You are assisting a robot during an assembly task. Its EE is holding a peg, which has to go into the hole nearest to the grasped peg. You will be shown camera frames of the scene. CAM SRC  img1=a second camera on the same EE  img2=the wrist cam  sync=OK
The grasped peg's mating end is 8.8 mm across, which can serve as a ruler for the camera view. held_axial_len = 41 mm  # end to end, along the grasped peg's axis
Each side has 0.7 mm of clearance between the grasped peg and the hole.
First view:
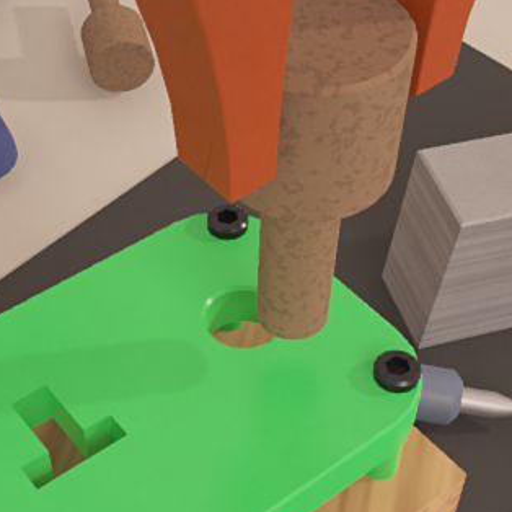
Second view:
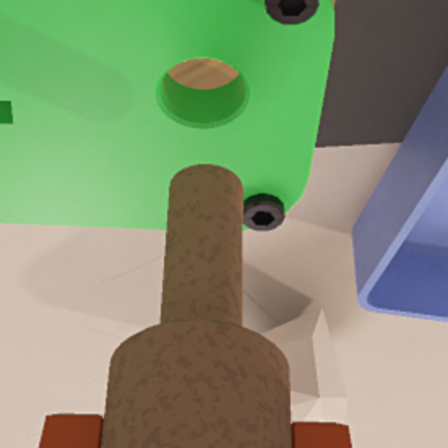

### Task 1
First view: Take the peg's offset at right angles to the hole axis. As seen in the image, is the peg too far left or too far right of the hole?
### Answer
Too far right

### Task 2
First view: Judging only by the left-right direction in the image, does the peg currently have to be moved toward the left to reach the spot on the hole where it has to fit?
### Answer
Yes

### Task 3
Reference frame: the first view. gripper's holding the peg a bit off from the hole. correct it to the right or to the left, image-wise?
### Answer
to the left

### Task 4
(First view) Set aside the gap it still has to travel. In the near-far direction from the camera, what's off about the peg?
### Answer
It's too near the camera.

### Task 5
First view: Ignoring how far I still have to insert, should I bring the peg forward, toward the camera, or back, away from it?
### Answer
I should bring it back.

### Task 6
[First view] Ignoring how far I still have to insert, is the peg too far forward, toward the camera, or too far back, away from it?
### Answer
It's too far forward.

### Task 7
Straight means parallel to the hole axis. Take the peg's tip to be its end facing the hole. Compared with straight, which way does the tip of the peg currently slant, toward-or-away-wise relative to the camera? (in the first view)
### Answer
Away from the camera

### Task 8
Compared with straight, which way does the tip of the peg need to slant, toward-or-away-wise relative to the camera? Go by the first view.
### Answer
Toward the camera
